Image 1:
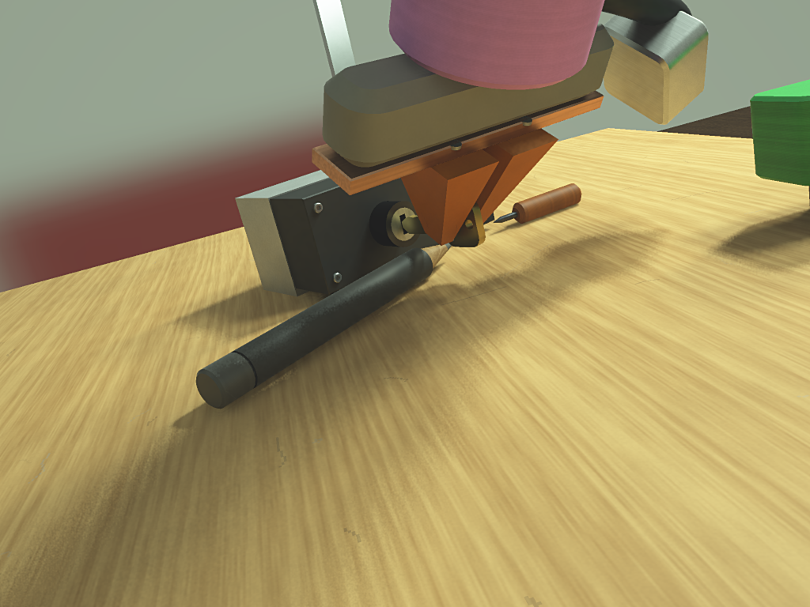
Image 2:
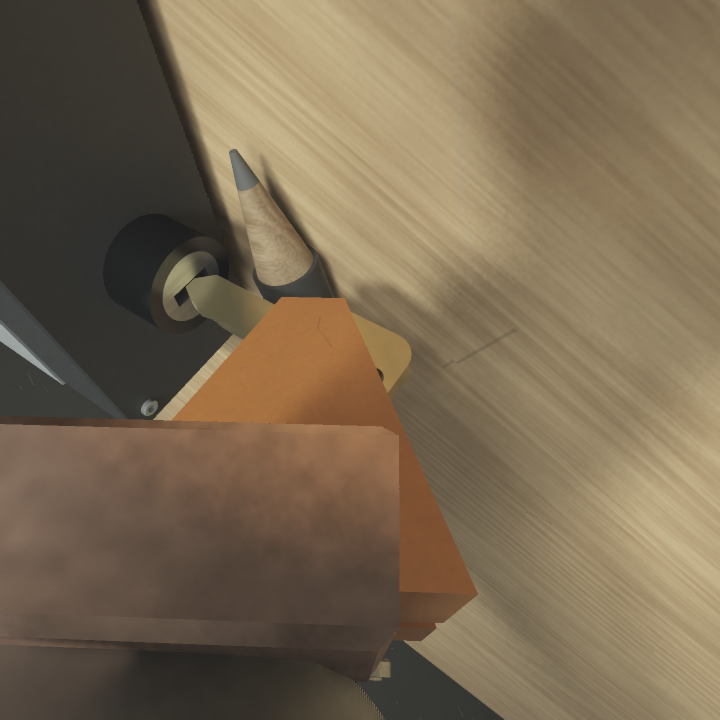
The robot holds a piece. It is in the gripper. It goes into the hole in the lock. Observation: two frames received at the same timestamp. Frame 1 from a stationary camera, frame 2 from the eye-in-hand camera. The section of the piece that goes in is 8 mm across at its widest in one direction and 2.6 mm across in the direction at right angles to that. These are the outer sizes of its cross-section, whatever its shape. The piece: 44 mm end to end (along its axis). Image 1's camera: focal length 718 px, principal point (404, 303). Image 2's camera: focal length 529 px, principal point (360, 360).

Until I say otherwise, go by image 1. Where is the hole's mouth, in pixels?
(404, 224)
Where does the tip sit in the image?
(404, 223)
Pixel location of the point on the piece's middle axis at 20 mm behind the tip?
(436, 223)
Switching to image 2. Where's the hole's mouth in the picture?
(192, 286)
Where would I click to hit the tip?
(192, 287)
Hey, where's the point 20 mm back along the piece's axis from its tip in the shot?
(274, 331)
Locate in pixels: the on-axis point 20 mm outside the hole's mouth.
(275, 331)
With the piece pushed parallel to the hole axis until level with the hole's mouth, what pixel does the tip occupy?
(191, 286)
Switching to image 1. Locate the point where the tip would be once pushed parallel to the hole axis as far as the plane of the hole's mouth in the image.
(404, 223)
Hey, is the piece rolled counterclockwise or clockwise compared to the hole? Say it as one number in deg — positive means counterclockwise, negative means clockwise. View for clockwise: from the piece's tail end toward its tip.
0
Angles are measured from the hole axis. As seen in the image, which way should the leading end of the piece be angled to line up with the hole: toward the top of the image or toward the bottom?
top
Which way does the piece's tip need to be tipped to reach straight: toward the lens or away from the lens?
Away from the lens, by 2°.
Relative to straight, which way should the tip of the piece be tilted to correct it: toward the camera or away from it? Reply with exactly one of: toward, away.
away
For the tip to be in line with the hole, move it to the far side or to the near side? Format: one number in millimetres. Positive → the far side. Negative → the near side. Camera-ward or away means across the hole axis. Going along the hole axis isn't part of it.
0
